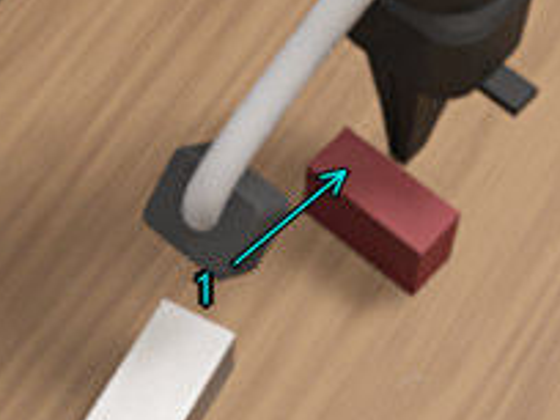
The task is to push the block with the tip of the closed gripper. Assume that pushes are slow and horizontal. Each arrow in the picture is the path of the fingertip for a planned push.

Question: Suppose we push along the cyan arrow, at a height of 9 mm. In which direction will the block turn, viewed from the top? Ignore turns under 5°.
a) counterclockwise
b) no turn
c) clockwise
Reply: c
